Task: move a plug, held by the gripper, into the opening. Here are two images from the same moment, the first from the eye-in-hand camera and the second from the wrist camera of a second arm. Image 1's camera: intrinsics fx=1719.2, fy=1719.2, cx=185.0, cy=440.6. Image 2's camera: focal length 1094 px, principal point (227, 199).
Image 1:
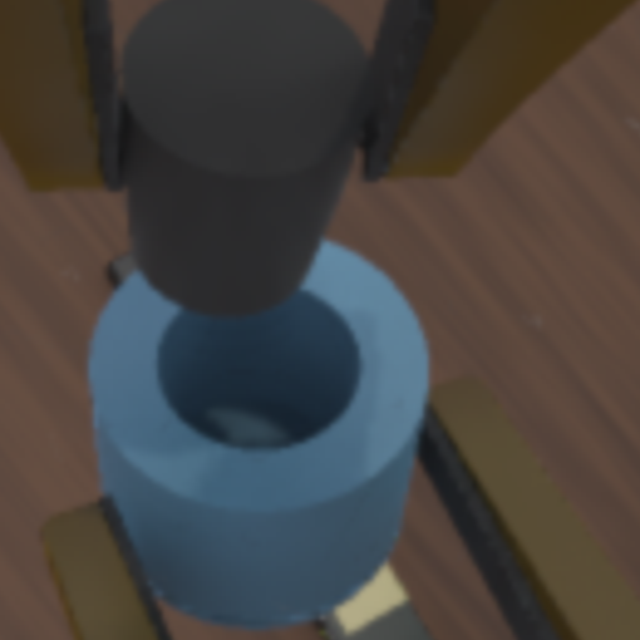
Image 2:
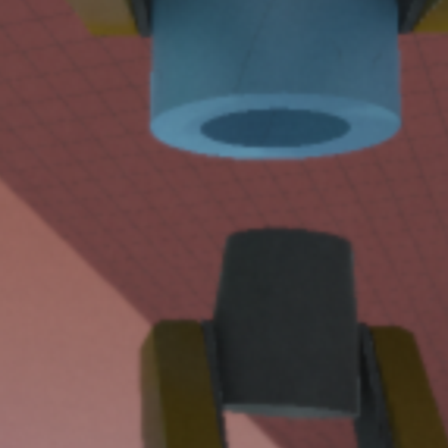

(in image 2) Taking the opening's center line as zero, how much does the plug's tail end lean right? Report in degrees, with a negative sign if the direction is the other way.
-4
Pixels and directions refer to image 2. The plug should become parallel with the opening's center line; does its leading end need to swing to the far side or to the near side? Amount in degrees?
4° to the near side
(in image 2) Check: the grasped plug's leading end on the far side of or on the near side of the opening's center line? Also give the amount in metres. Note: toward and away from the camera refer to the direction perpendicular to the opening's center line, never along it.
0.0052 m to the far side
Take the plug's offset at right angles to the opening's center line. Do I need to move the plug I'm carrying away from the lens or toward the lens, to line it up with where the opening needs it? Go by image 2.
I need to move it toward the lens.
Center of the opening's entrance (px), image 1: (258, 362)
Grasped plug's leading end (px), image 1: (222, 239)
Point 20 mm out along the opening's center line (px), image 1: (263, 241)
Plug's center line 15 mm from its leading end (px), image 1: (237, 139)
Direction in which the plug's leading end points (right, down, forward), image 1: [-0.07, 0.49, 0.87]
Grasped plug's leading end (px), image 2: (288, 242)
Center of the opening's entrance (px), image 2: (275, 129)
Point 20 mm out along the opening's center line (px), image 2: (276, 272)
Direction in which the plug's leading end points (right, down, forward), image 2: [0.06, -0.96, 0.26]
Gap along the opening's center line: 0.0151 m
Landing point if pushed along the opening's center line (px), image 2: (287, 138)
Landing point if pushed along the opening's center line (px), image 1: (221, 330)
